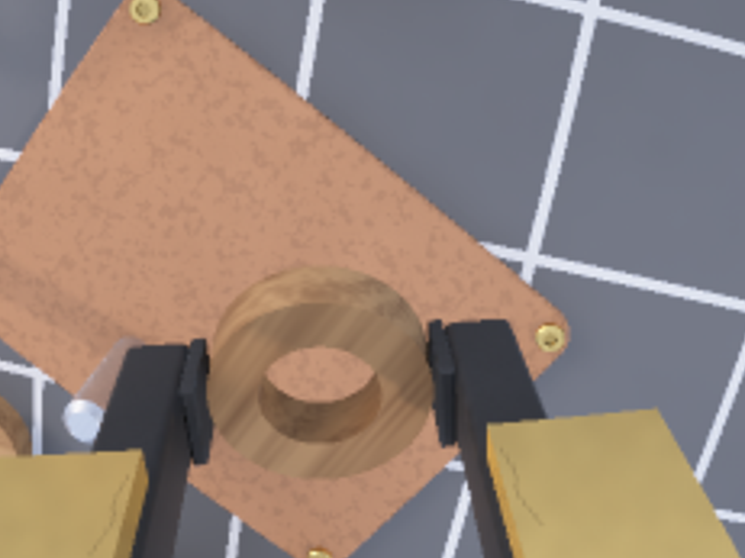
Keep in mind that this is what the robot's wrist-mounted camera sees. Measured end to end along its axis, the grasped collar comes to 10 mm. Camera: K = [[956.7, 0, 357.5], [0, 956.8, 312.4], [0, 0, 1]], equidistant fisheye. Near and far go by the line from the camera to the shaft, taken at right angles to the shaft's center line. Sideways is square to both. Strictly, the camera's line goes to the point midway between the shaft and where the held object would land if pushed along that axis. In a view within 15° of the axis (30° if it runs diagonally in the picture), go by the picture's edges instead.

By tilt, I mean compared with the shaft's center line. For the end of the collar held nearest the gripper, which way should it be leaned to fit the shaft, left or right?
left
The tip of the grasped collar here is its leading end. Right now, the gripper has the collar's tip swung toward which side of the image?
Left
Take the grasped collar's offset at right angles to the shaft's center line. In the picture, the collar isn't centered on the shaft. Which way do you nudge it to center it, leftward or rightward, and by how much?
Leftward, 30.1 mm
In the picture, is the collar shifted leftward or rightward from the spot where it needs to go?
It's shifted rightward.
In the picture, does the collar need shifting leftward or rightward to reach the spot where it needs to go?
It needs shifting leftward.
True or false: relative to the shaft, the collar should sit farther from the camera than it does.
True
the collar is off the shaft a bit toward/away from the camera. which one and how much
toward, 58.7 mm
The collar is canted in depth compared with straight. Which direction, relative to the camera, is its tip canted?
Toward the camera
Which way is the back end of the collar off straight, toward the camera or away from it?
Away from the camera, by 6°.
